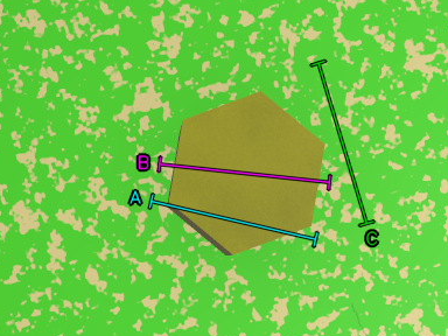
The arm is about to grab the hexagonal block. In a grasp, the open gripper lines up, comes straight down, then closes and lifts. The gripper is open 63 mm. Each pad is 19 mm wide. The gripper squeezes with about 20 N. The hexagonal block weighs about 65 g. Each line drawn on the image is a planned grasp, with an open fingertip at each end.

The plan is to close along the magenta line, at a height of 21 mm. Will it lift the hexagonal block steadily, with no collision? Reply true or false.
true
